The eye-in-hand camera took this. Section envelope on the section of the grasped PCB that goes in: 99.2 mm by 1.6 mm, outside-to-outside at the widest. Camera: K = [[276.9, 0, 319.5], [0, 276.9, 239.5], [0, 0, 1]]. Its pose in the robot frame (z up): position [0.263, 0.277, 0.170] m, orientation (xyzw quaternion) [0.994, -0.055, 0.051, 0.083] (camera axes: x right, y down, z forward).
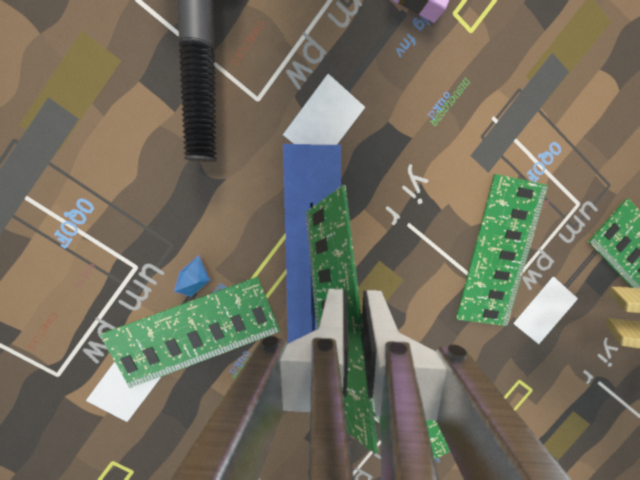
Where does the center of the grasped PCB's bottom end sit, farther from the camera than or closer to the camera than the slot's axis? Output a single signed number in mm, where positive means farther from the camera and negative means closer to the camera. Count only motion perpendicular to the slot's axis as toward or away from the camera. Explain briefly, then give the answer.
Leading end at [315, 307], slot at [312, 285]
Gap along the axis ≈ 30.5 mm
Pushed straight in, it lands at [311, 287]
Its miss has a component of 1.4 px farther from the camera
Scale that way ≈ 1.56 px/mm
Offset = 1.4 / 1.56 = 0.9 mm
=> 0.9
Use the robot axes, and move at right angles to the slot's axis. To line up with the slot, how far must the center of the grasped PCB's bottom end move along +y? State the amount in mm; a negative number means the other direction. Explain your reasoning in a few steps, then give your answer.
Move right ≈ 1.3 mm, along [0.99, 0.13, 0.00]
Move farther from the camera ≈ -0.9 mm, along [0.13, -0.99, 0.00]
y: 1.3 × 0.13 + -0.9 × -0.99 = 1.1 mm
=> 1.1
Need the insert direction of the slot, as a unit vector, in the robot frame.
[0.00, 0.00, -1.00]
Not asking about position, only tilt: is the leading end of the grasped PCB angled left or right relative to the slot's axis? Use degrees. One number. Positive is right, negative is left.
-24
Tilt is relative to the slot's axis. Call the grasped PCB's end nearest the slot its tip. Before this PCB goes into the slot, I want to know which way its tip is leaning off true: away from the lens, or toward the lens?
Away from the lens
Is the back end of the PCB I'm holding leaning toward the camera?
Yes.
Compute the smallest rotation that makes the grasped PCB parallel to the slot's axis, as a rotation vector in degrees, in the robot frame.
[18, -22, 0]
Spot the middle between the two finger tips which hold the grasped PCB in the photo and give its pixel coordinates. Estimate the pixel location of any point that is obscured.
[353, 309]
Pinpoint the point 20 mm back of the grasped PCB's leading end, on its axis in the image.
[335, 307]
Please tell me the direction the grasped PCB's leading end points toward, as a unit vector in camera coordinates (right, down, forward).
[-0.43, 0.20, 0.88]
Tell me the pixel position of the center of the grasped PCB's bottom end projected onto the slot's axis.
[317, 304]
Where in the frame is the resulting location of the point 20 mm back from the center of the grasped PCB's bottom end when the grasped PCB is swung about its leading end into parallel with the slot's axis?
[320, 325]
